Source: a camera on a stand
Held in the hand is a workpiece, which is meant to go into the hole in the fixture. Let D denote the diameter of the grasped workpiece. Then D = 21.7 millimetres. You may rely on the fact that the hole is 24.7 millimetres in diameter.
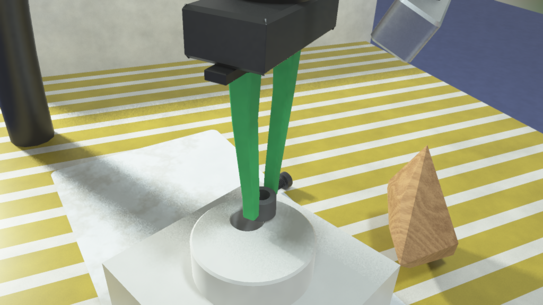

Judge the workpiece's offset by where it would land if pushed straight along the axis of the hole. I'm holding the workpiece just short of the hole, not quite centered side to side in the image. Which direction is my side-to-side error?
Rightward.

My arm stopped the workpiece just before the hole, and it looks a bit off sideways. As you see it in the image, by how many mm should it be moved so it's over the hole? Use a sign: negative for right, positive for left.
+10.1 mm

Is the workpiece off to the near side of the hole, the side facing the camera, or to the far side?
far

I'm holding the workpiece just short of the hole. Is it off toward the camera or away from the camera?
It's off away from the camera.

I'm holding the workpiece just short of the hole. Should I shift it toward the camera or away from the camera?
I should shift it toward the camera.
